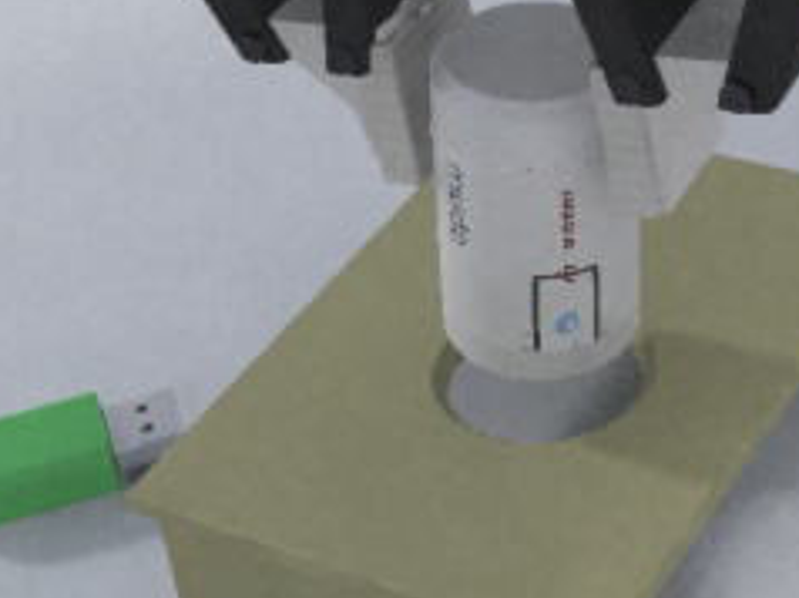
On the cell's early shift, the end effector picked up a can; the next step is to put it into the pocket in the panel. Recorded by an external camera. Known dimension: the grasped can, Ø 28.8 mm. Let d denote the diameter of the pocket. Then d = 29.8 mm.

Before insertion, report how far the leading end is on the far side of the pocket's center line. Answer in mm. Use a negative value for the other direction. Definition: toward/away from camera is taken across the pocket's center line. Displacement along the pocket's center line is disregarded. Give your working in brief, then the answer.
Leading end at (541,325), pocket at (543,368)
Gap along the axis ≈ 7.2 mm
Pushed straight in, it lands at (546,362)
Its miss has a component of 5.0 px away from the camera
Scale that way ≈ 4.25 px/mm
Offset = 5.0 / 4.25 = 1.2 mm
Answer: 1.2

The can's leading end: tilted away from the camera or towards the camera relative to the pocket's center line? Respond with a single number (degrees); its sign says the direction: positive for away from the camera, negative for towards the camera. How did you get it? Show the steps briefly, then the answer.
Leading end at (541,325)
30 mm back along its center line: (536,161)
If it were straight, that would be at (519,159)
The difference has a component of 4.3 px towards the camera
At about 4.01 px/mm, that's 4.3 / 4.01 = 1.1 mm
Its tail end leans asin(1.1 / 30) = 2° that way, so its leading end points away from the camera
Answer: 2

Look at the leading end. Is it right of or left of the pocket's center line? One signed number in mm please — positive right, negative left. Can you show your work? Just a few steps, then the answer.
Leading end at (541,325), pocket at (543,368)
Gap along the axis ≈ 7.2 mm
Pushed straight in, it lands at (546,362)
Its miss has a component of 4.0 px right
Scale that way ≈ 6.7 px/mm
Offset = 4.0 / 6.7 = 0.6 mm
Answer: 0.6
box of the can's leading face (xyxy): [459, 272, 625, 380]
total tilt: 5°
